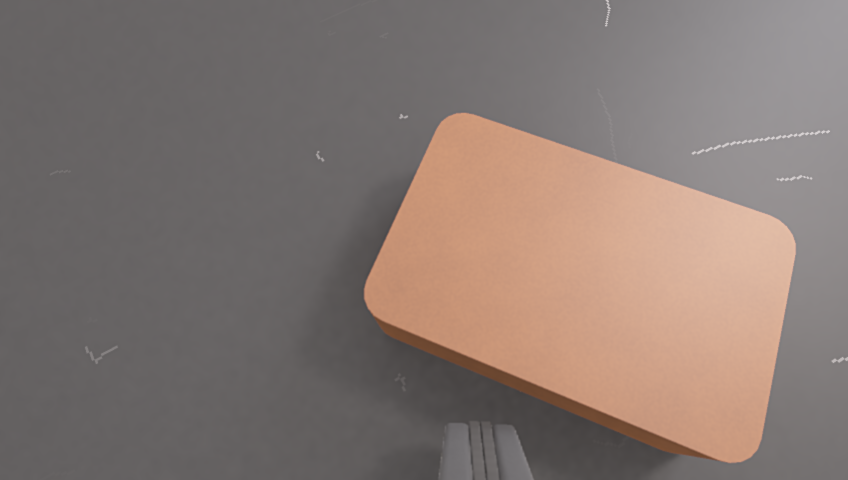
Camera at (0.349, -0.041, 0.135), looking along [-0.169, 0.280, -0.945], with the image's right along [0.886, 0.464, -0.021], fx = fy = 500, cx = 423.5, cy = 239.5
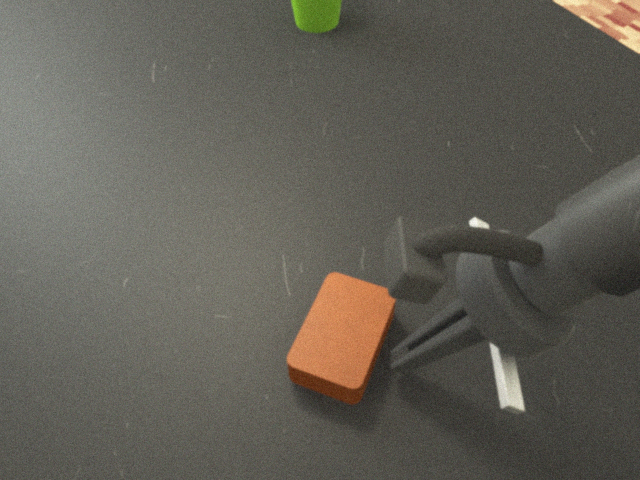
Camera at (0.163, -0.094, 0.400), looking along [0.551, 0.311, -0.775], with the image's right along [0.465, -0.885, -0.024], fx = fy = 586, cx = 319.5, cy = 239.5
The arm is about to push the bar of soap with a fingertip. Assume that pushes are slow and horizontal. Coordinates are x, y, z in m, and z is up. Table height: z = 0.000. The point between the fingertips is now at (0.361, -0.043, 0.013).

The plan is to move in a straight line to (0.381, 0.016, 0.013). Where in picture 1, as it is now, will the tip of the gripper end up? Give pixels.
(652, 263)

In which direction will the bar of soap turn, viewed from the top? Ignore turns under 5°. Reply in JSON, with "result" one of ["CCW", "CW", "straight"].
{"result": "CCW"}

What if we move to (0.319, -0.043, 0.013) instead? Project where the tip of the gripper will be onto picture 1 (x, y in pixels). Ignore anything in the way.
(321, 358)

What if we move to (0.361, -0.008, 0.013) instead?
(540, 309)

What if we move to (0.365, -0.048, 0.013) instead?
(485, 475)

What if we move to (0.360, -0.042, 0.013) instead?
(479, 441)
